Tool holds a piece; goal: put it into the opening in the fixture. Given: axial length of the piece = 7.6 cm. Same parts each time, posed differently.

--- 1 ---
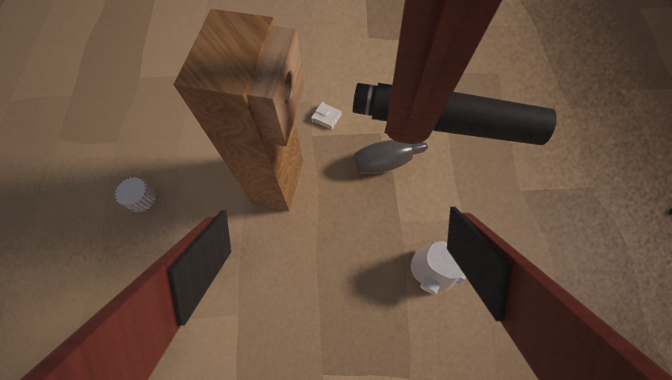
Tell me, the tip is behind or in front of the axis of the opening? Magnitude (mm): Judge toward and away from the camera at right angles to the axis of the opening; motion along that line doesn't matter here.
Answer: 0.0 mm
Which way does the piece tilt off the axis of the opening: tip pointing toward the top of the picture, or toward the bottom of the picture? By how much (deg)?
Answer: 0.0°
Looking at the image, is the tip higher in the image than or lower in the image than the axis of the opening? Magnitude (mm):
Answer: 0.0 mm
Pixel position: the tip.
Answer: [354, 97]
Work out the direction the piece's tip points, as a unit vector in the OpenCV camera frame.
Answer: [-0.98, -0.18, 0.09]

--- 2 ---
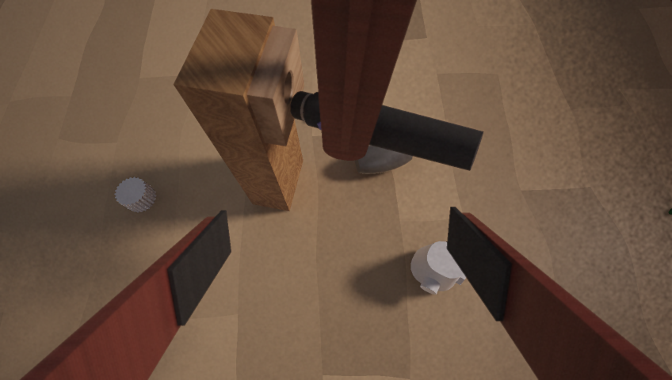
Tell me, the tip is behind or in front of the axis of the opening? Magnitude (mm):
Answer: 5.1 mm behind
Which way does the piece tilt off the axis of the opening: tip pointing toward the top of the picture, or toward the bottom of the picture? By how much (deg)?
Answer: 4.4° up
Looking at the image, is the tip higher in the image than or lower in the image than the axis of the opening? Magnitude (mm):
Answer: 6.4 mm lower
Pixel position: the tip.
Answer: [298, 104]
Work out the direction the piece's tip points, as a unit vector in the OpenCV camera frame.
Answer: [-0.87, -0.31, 0.37]

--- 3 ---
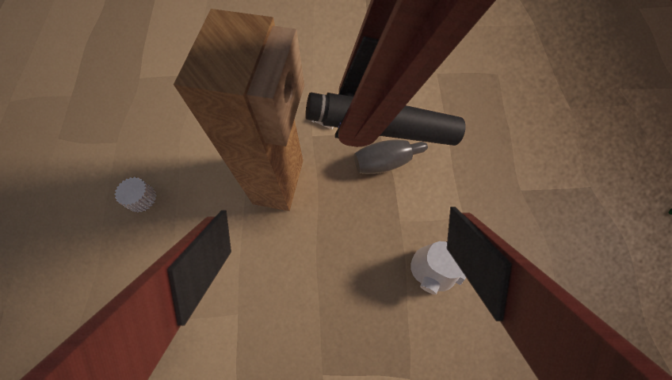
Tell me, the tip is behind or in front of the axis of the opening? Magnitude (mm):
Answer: 8.8 mm behind
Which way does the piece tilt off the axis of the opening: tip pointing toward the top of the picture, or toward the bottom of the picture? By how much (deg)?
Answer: 1.1° up
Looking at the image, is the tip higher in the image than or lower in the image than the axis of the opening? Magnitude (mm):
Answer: 6.3 mm lower
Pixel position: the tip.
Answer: [307, 105]
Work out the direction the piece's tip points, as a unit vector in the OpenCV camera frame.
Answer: [-0.96, -0.11, -0.24]

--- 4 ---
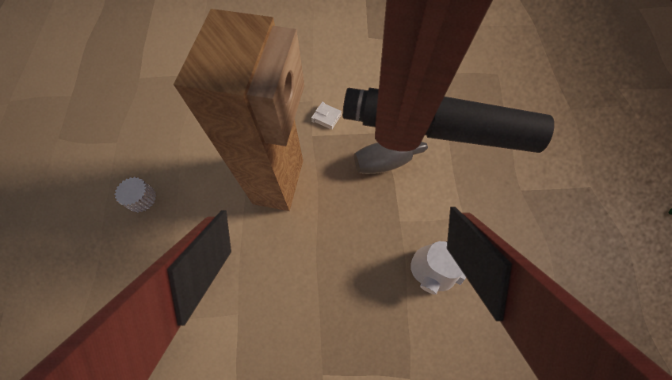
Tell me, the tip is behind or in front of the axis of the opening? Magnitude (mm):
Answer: 6.2 mm in front
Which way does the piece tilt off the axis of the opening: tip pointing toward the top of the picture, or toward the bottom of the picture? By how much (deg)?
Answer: 0.0°
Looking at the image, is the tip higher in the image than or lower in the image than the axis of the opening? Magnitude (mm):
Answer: 2.6 mm lower
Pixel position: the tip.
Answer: [345, 103]
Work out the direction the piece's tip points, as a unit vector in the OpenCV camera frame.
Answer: [-0.98, -0.18, 0.09]
